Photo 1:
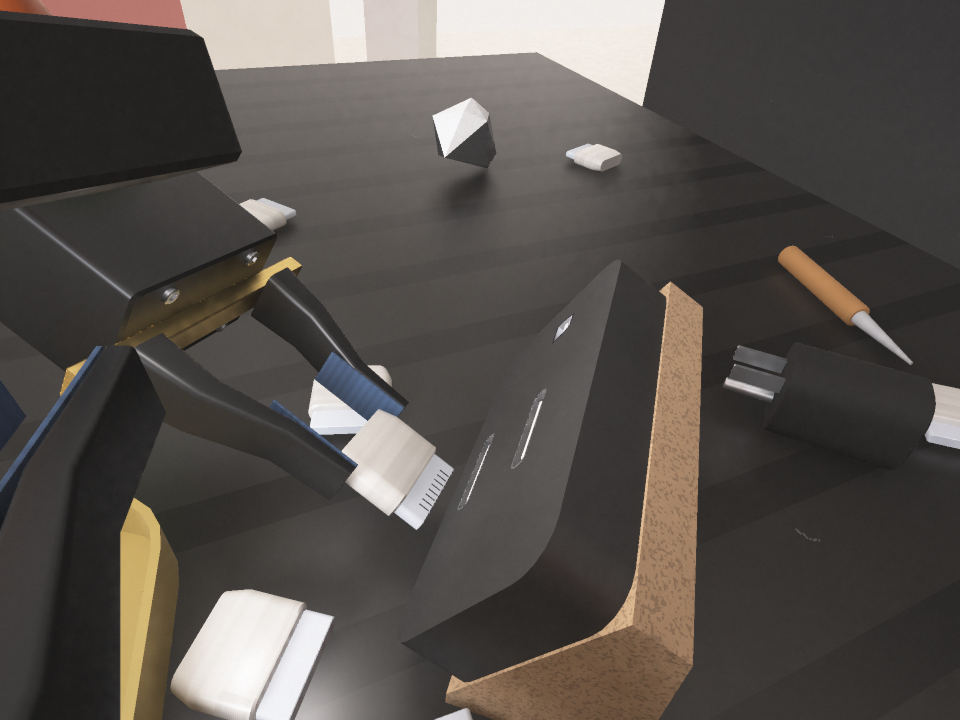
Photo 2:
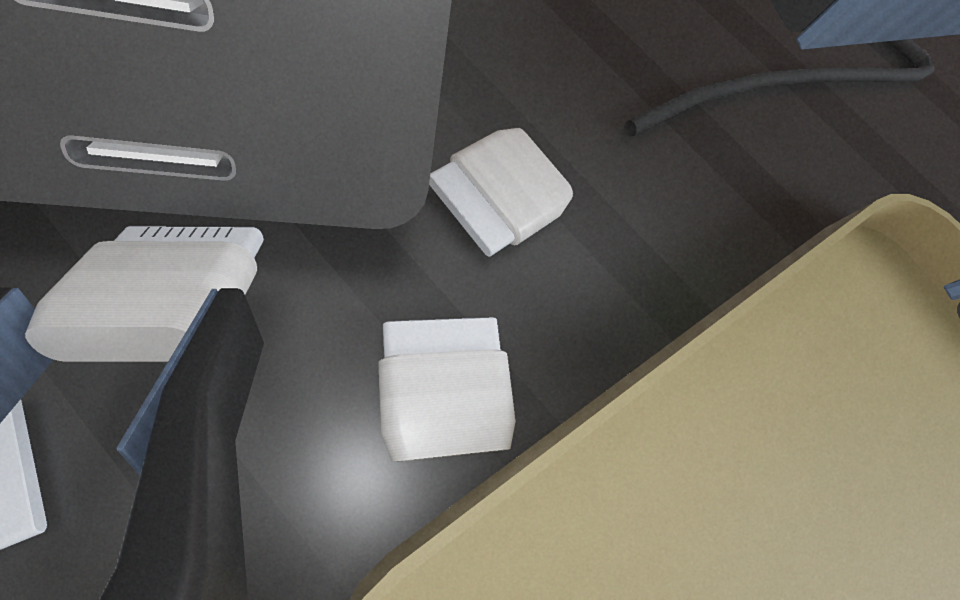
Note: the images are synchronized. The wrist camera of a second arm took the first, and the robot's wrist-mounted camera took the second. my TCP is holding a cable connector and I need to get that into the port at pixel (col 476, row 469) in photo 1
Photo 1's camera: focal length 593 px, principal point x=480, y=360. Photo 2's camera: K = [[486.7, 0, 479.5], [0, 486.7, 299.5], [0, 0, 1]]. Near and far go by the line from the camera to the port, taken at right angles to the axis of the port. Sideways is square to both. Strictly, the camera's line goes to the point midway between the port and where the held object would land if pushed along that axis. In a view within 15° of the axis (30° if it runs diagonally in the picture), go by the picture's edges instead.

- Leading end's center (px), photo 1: x=436, y=498
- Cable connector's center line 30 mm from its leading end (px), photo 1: x=359, y=437
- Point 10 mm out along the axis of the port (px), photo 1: x=450, y=451
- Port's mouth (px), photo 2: x=151, y=159
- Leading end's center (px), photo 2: x=195, y=234
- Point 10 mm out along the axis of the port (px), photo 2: x=131, y=183
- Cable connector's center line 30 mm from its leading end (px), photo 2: x=119, y=339
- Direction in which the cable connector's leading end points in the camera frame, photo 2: [-0.02, -0.67, 0.74]
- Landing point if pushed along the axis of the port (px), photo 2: x=200, y=225
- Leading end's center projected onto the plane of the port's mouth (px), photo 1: x=446, y=504
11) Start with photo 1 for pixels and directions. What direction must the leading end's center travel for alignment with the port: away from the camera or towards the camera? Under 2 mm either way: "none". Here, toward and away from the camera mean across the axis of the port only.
Towards
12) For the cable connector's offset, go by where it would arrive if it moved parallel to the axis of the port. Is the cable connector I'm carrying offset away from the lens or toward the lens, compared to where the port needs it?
It's offset away from the lens.
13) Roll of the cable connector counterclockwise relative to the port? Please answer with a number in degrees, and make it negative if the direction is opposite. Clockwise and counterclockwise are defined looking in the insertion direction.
9
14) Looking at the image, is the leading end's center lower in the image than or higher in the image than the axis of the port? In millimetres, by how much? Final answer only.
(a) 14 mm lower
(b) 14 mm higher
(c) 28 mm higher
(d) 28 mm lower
a
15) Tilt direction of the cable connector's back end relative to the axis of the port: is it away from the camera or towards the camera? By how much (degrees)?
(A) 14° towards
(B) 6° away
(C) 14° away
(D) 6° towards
B
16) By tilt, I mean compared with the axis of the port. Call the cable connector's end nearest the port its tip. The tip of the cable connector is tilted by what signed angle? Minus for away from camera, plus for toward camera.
+6°
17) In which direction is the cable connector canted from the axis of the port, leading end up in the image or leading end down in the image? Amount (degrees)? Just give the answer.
Down, 4°
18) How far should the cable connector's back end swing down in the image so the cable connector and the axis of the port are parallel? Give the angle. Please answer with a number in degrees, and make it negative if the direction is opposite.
4
